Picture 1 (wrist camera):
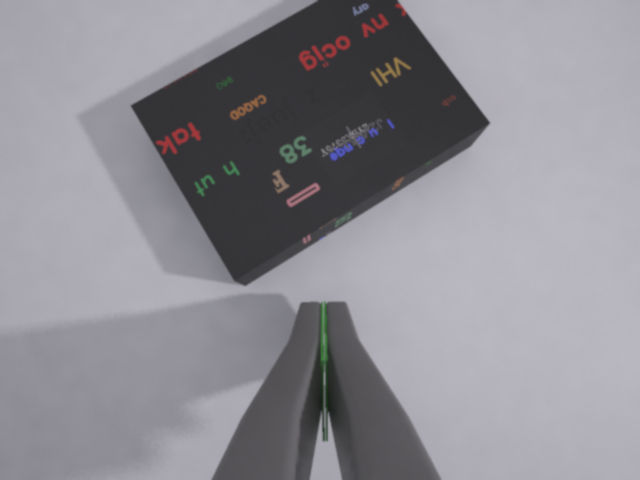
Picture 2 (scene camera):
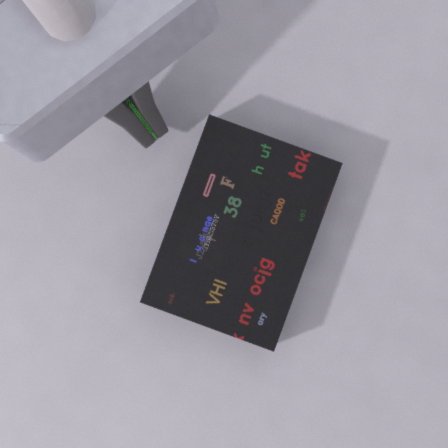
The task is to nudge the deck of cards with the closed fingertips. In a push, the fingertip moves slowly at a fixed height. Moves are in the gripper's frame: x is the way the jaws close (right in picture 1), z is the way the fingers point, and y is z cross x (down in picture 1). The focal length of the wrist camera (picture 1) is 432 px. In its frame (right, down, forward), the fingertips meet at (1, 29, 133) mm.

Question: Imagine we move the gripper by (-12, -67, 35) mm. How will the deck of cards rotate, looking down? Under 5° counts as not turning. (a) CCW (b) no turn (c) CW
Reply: c

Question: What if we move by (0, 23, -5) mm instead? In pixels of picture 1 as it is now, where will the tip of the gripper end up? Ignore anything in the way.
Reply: (324, 407)

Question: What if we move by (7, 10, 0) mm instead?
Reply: (345, 364)
